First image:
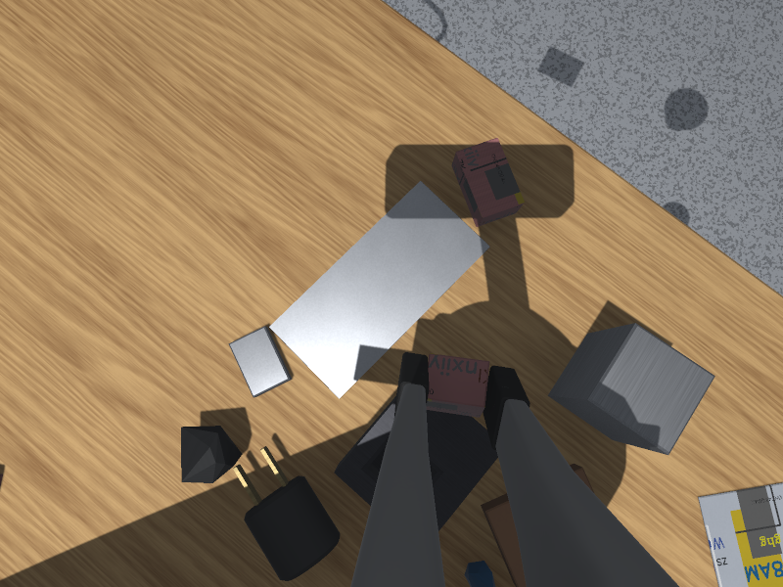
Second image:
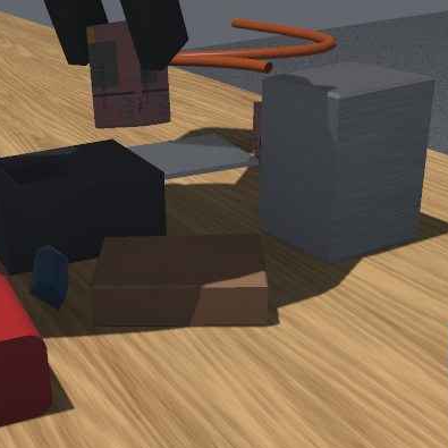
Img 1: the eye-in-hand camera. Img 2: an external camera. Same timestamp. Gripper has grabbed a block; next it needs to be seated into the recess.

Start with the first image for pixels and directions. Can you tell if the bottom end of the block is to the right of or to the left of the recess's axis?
right

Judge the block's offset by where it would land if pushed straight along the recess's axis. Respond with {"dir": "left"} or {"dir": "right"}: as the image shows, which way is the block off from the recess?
{"dir": "right"}

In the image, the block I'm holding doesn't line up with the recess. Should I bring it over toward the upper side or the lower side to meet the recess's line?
lower

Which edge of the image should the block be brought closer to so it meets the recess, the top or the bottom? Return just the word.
bottom

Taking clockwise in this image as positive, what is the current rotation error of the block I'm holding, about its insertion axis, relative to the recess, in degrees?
-32°

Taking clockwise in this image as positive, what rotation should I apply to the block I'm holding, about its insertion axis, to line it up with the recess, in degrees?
+32°

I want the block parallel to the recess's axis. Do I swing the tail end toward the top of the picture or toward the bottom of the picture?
down

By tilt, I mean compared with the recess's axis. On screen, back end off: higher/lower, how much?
Higher, 10°
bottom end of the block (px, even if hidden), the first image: [455, 393]
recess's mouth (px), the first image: [402, 470]
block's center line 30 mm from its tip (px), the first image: [456, 380]
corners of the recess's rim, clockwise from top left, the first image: [395, 434], [438, 472], [409, 507], [367, 468]
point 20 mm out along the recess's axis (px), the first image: [404, 480]
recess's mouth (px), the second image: [36, 169]
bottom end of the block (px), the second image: [133, 125]
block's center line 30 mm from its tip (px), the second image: [125, 30]
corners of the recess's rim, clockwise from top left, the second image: [2, 164], [51, 156], [71, 173], [19, 182]
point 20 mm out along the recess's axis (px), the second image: [29, 106]
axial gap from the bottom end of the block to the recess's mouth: 7.6 mm
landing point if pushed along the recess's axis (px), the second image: [134, 148]
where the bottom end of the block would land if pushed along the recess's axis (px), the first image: [452, 393]

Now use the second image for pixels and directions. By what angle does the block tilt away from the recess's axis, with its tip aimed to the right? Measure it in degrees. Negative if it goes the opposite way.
1

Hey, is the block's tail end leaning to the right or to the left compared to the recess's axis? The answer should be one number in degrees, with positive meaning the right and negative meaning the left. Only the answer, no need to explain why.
-1
